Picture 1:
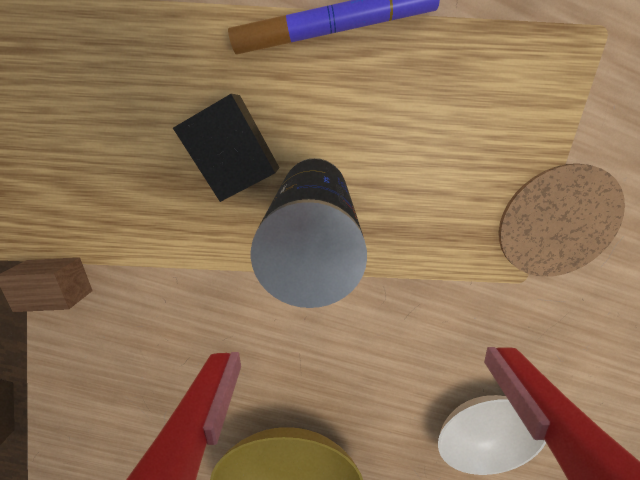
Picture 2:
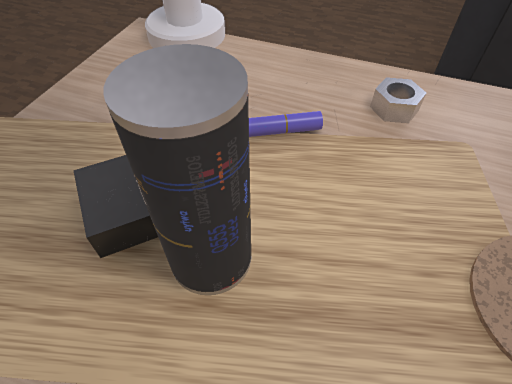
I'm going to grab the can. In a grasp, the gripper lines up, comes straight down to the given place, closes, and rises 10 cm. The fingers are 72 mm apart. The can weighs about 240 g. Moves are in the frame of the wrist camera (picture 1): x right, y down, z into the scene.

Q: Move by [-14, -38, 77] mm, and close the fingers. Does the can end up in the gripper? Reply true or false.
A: true

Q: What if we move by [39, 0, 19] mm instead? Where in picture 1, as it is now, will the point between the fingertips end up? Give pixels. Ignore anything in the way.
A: [466, 336]

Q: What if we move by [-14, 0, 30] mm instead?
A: [315, 328]

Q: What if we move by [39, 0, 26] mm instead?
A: [455, 330]

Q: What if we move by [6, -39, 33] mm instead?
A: [365, 228]
